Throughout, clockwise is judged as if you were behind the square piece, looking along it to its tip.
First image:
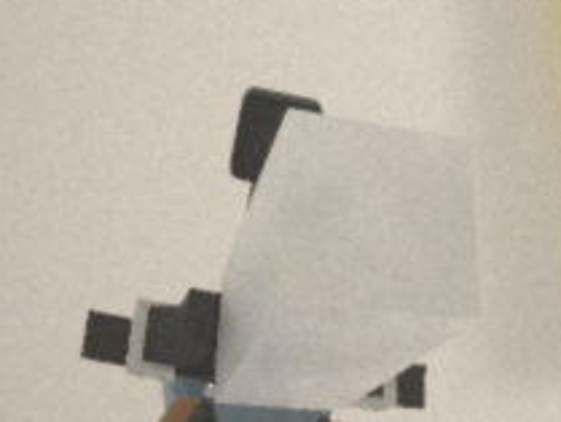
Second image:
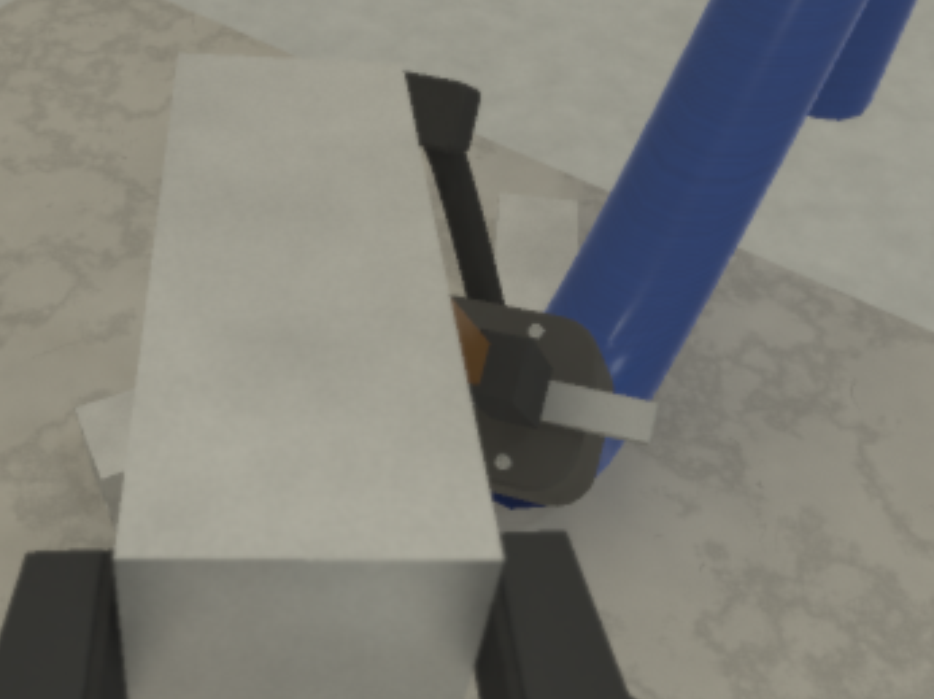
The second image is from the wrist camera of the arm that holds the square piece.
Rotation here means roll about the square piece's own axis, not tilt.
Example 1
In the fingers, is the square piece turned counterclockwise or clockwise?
Clockwise
